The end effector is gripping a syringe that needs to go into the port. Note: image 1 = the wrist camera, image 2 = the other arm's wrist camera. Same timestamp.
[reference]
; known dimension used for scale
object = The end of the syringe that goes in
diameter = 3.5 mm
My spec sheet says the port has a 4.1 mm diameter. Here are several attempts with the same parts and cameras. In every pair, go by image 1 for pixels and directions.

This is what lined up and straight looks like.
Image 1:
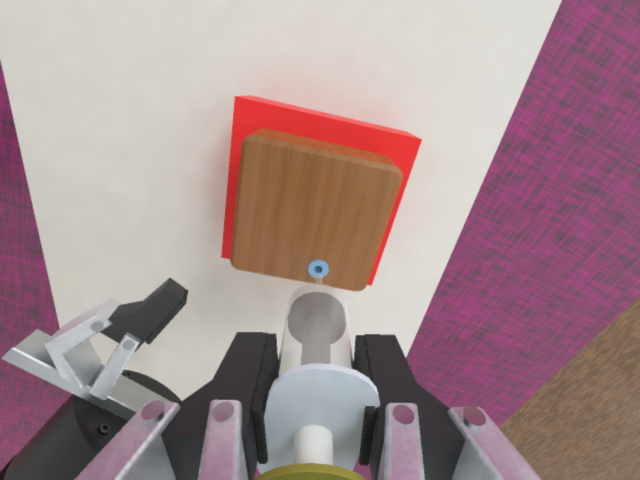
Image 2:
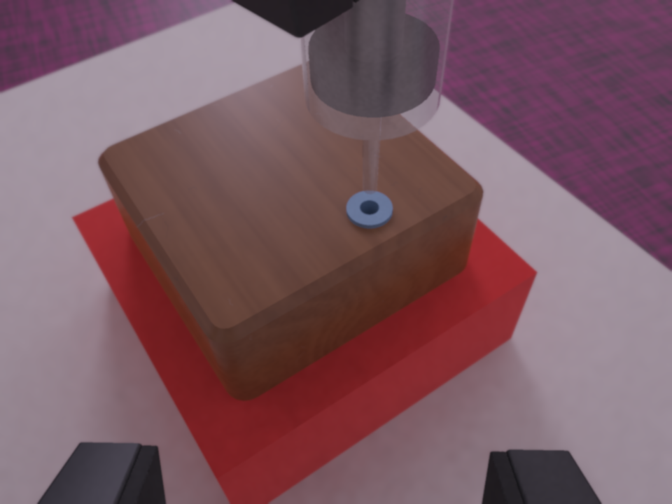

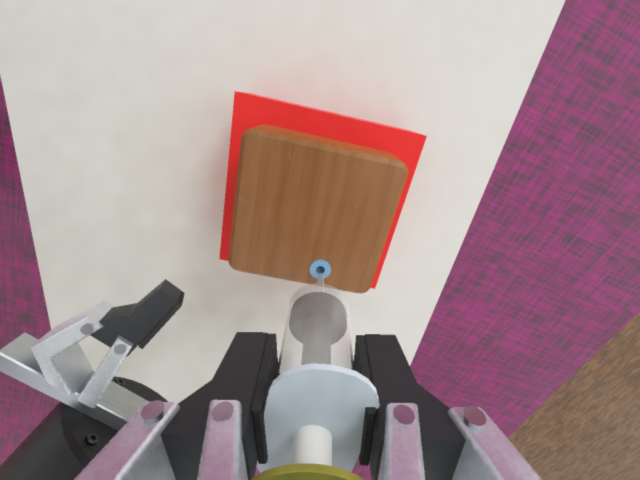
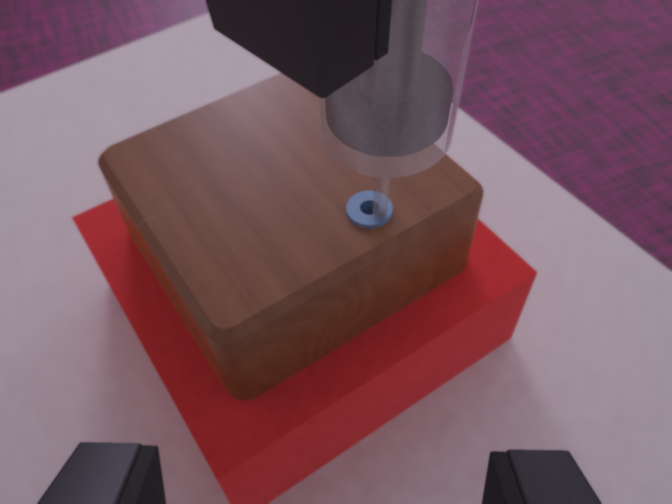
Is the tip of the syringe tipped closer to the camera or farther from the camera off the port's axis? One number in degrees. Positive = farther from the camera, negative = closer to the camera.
-1.9
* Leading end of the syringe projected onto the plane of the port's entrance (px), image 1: [320, 275]

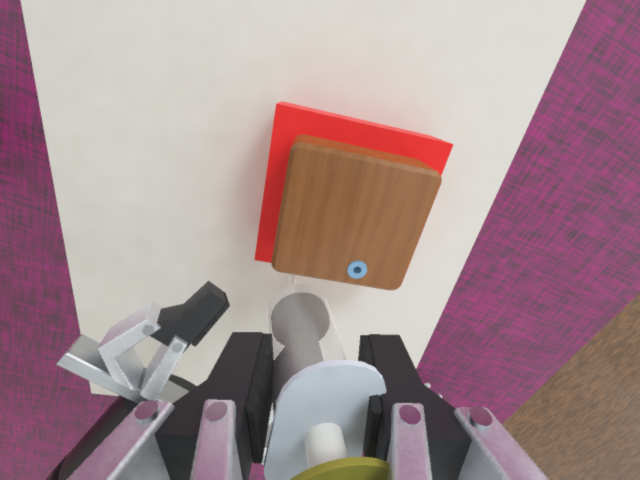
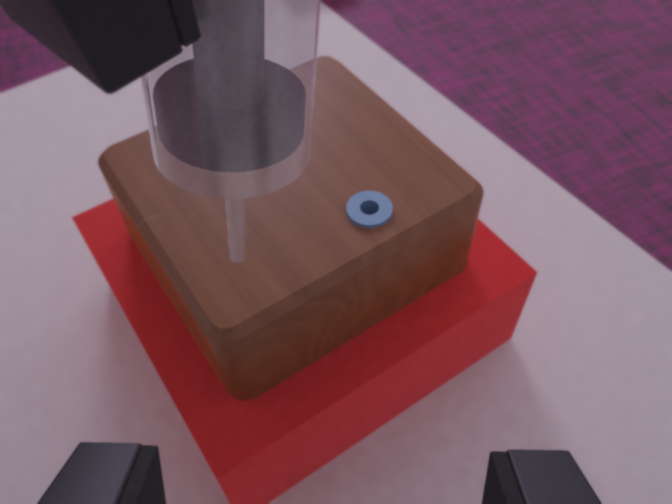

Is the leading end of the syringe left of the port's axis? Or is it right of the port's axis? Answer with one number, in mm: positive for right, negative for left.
-31.6
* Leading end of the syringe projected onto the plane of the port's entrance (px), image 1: [292, 265]
